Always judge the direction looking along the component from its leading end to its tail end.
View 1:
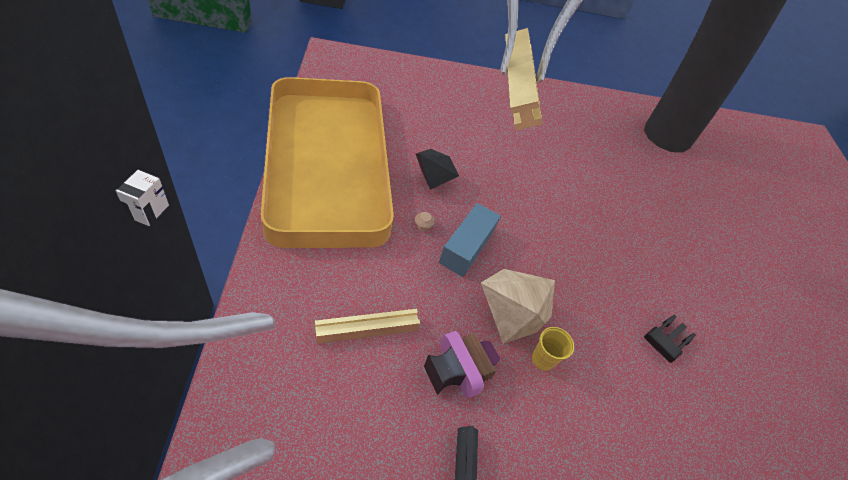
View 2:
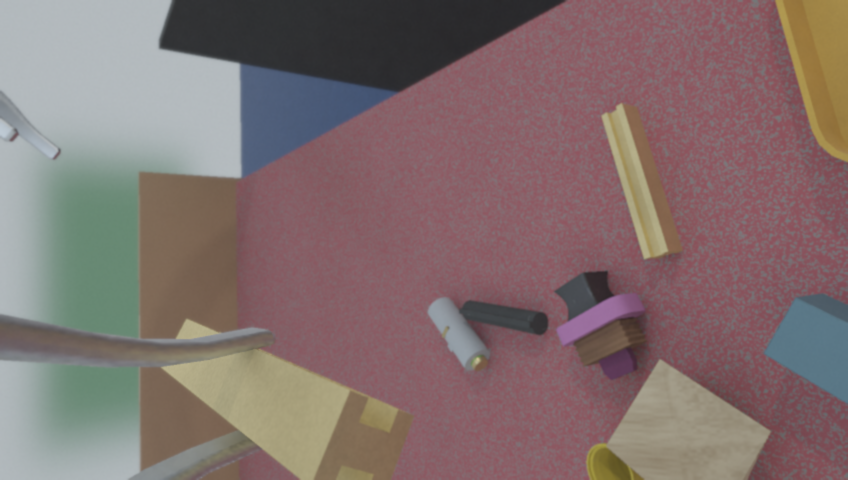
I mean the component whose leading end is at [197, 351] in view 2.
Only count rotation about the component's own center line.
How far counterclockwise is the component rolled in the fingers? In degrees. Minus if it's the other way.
27.9
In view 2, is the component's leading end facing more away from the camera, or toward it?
away
